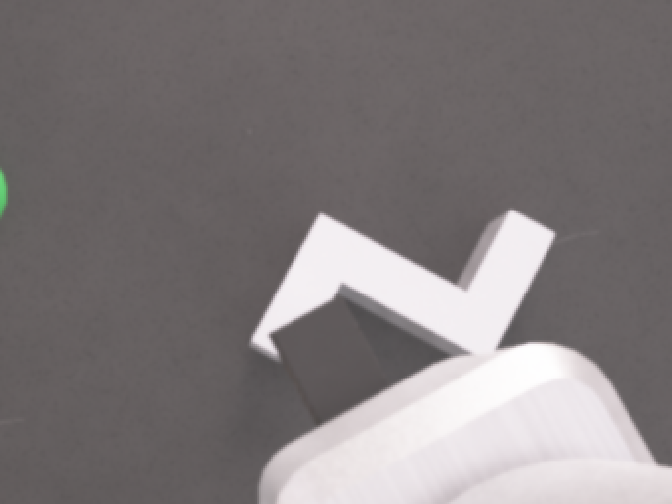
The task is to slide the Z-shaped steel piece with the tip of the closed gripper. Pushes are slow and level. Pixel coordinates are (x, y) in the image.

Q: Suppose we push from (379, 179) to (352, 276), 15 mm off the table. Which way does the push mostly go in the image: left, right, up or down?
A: down

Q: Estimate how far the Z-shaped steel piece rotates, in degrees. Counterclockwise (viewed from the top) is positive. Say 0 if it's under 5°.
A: 22
